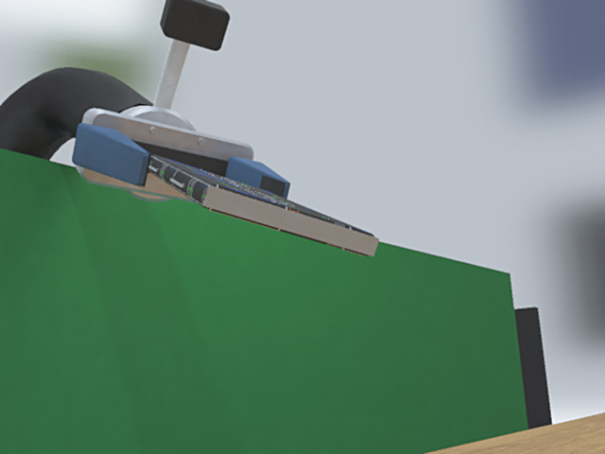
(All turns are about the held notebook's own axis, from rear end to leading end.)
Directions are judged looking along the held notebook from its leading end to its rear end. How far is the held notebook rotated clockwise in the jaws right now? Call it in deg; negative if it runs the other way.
6
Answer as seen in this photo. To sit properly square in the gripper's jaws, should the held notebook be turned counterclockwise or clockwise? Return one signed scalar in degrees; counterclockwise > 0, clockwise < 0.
6
